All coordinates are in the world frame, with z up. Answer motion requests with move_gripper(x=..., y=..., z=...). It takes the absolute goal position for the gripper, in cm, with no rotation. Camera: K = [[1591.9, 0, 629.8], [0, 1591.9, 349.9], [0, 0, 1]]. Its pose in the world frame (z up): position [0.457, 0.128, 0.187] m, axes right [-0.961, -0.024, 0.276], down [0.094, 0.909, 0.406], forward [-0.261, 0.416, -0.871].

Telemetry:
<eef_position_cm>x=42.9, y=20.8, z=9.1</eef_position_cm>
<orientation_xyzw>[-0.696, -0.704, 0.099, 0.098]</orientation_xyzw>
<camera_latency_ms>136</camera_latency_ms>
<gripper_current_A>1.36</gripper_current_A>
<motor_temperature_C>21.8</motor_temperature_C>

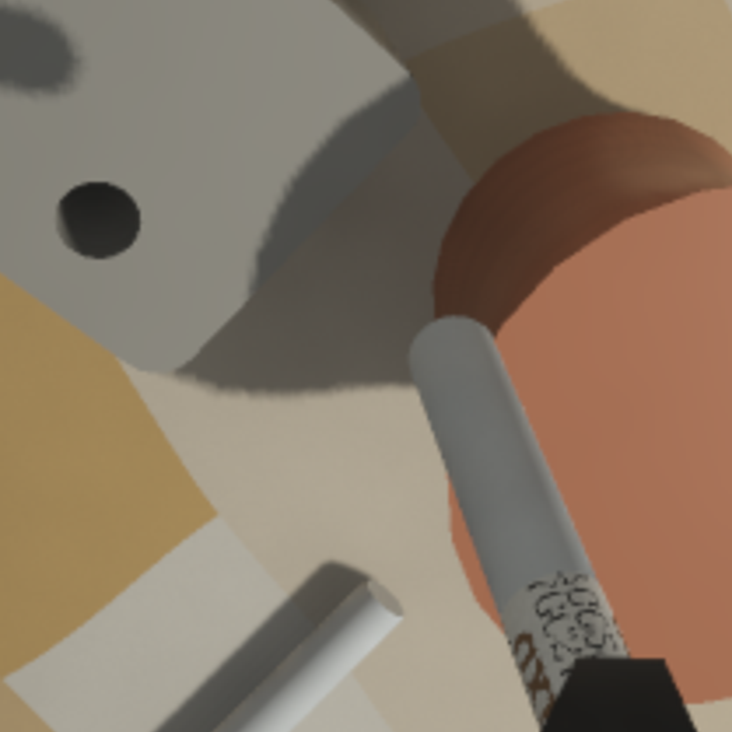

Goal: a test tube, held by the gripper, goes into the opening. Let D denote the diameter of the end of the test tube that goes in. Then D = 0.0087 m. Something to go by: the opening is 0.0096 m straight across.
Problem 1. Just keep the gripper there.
move_gripper(x=42.9, y=20.8, z=9.1)
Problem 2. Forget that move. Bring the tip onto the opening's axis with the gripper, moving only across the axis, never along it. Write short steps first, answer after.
Now at x=42.9, y=20.8, z=9.1
Move by x=3.4, y=0.0, z=0.0
x: 42.9 + 3.4 = 46.3
y: 20.8 + 0.0 = 20.8
z: 9.1 + 0.0 = 9.1
Final answer: move_gripper(x=46.3, y=20.8, z=9.1)
